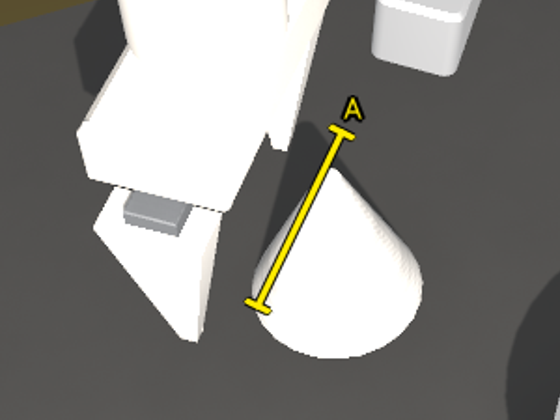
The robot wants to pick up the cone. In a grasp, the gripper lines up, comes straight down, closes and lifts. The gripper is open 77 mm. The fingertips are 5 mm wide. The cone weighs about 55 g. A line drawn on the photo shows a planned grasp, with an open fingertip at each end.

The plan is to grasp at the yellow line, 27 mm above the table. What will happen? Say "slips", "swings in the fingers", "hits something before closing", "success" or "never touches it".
slips
